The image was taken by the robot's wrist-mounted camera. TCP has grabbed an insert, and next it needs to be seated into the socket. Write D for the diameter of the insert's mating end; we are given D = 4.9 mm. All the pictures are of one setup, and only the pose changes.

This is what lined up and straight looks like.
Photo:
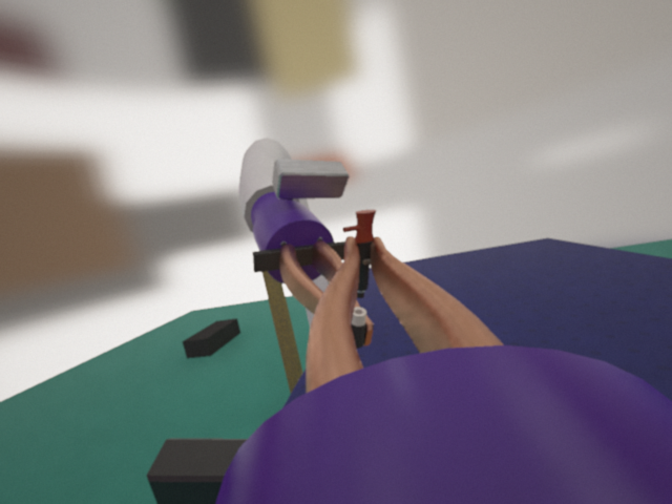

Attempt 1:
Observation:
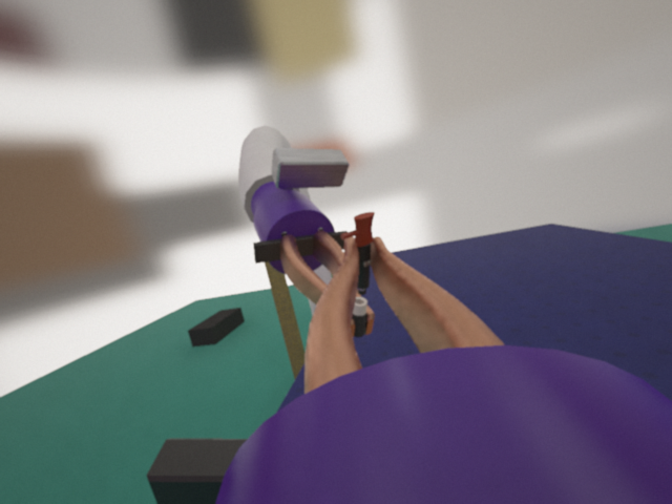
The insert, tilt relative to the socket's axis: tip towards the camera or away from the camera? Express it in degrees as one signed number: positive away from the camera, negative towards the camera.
8
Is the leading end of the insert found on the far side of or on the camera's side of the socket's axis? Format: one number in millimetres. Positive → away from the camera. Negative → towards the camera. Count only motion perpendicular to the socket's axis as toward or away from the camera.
2
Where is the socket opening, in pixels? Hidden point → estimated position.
(359, 301)

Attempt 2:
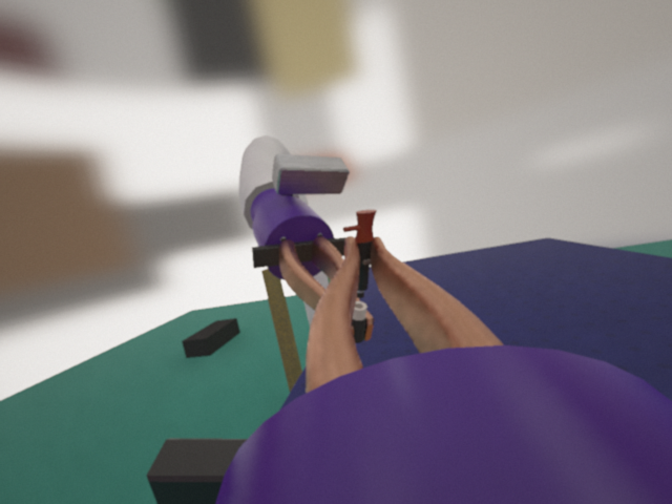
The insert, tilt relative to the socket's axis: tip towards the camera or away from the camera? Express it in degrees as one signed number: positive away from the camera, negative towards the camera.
0
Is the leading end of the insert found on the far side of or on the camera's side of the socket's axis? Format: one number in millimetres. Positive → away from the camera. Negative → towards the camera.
0
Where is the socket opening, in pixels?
(358, 305)

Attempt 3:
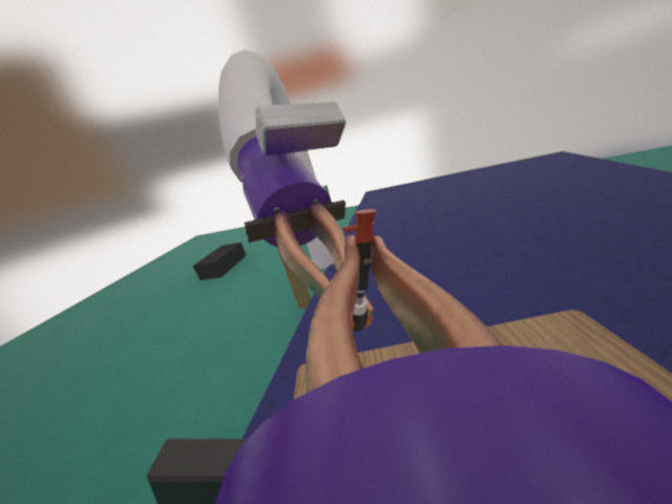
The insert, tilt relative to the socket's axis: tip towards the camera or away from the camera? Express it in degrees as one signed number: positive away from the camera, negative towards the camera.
-17
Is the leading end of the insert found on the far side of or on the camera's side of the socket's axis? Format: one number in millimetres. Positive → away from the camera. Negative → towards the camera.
2
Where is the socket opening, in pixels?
(358, 301)

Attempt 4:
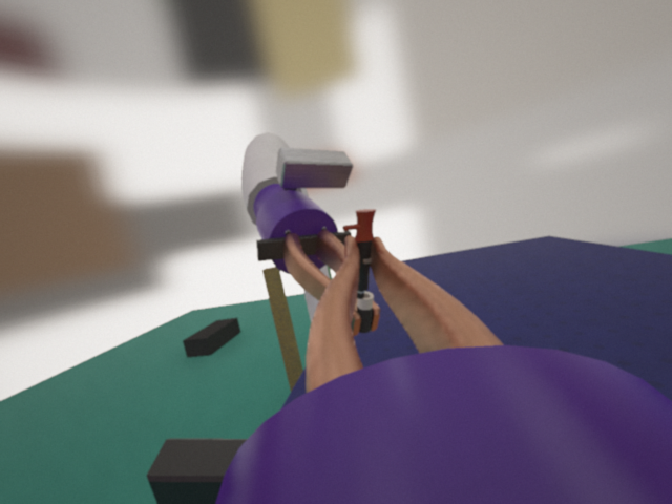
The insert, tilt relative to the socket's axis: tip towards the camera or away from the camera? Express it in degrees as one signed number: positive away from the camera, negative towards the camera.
-3
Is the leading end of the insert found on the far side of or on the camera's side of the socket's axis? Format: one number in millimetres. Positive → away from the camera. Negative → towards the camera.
-4
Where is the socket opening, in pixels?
(365, 295)

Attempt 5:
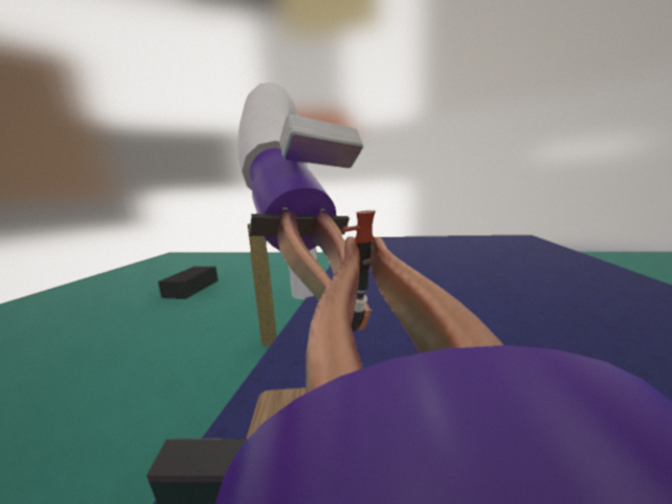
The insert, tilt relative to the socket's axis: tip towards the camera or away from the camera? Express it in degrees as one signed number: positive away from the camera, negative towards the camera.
-5
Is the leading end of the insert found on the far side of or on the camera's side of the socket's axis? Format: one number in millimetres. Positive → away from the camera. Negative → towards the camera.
0
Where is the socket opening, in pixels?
(359, 297)

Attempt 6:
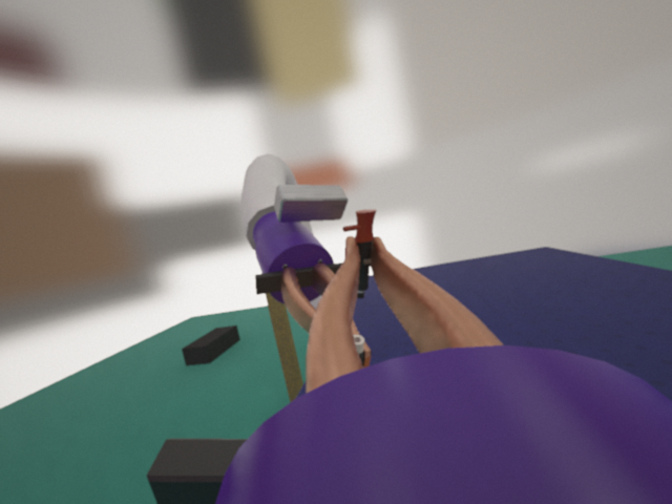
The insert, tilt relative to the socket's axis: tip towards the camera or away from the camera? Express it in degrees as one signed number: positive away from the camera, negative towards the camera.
0
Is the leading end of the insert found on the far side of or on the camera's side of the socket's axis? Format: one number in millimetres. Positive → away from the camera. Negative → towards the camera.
-1
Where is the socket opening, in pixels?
(357, 339)
